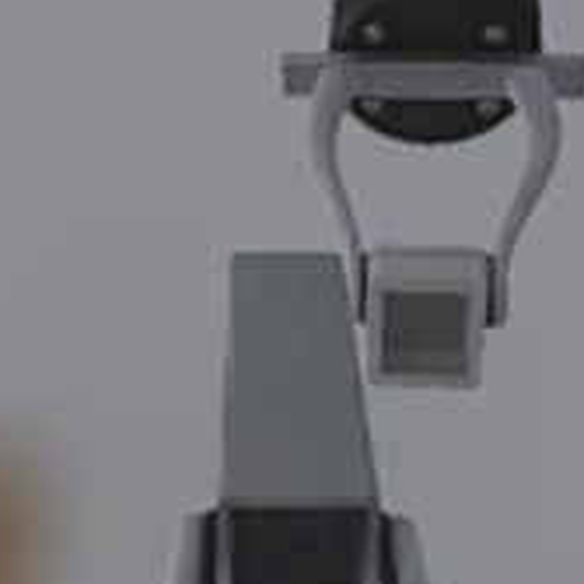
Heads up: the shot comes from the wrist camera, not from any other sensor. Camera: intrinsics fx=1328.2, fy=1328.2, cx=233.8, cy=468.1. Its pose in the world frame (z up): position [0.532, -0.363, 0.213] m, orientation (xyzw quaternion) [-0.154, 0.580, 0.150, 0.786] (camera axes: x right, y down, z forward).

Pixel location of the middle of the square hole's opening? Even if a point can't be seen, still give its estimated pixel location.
(425, 334)
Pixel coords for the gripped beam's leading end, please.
(285, 305)
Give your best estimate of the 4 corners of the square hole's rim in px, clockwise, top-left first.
(383, 290), (473, 293), (467, 377), (380, 374)
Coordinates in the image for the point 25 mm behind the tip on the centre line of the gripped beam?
(288, 363)
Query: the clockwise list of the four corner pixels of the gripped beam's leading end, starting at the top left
(229, 252), (343, 252), (339, 356), (230, 355)
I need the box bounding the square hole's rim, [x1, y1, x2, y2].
[380, 290, 473, 377]
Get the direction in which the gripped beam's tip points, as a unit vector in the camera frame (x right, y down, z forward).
[0.02, -0.49, 0.87]
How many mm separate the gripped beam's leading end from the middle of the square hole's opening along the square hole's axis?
Hard to tell from this far: about 47 to 79 mm. A closer look would settle it.
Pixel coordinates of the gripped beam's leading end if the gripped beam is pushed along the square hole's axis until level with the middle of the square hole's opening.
(313, 221)
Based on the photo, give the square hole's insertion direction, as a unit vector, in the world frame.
[0.99, 0.03, 0.16]
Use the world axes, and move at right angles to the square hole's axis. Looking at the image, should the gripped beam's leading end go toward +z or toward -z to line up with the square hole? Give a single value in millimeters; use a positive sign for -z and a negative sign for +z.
24.9
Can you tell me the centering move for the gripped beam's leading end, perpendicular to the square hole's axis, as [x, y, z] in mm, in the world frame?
[3.1, 26.9, -24.9]
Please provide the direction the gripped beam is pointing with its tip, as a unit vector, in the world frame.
[0.96, -0.08, 0.26]
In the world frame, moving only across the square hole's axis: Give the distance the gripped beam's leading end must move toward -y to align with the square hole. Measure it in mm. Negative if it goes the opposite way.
-26.9
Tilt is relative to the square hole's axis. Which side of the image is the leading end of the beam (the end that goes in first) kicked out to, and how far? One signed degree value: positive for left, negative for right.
7°
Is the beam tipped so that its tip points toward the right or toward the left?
Its tip points toward the left.
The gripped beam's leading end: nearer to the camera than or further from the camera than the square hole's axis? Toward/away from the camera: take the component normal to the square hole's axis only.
Nearer
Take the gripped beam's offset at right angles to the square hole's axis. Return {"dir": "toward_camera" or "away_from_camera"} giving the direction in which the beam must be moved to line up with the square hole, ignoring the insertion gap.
{"dir": "away_from_camera"}
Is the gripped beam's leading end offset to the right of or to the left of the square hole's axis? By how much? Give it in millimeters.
28.8 mm left
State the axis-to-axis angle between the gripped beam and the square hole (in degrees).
9
